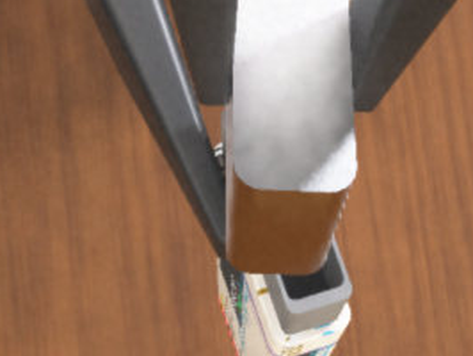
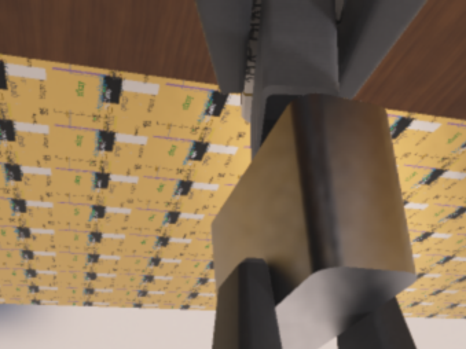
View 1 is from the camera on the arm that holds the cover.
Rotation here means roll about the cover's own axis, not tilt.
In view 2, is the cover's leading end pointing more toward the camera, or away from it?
away
